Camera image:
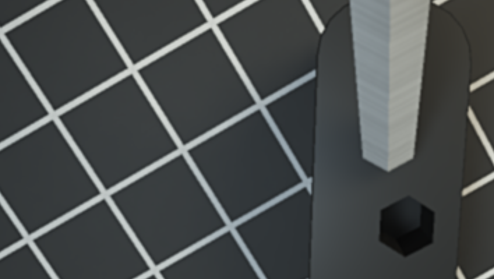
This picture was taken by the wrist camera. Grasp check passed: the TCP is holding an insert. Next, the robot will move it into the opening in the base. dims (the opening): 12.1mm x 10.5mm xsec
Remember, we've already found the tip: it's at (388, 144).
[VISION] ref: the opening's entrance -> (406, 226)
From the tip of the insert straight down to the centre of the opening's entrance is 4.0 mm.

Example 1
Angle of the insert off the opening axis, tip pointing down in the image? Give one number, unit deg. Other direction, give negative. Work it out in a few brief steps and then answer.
Tip at (388, 144)
30 mm back along its center line: (388, 62)
If it were straight, that would be at (404, 152)
The difference has a component of 90.0 px up in the image
At about 7.28 px/mm, that's 90.0 / 7.28 = 12.4 mm
Its rear end leans asin(12.4 / 30) = 24° that way, so its tip points down in the image
Answer: 24

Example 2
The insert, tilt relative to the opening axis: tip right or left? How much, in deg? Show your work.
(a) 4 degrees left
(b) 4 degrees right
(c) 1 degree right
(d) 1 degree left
Tip at (388, 144)
30 mm back along its center line: (388, 62)
If it were straight, that would be at (404, 152)
The difference has a component of 14.4 px left
At about 7.14 px/mm, that's 14.4 / 7.14 = 2.0 mm
Its rear end leans asin(2.0 / 30) = 4° that way, so its tip points right
Answer: b

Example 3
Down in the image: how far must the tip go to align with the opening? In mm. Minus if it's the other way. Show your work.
Tip at (388, 144), opening at (406, 226)
Gap along the axis ≈ 4.0 mm
Pushed straight in, it lands at (386, 143)
Its miss has a component of 83.2 px up in the image
Scale that way ≈ 5.28 px/mm
Offset = 83.2 / 5.28 = 15.8 mm
Answer: 15.8
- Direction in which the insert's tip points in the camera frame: [0.00, 0.26, 0.97]
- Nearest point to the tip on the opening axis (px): (409, 229)
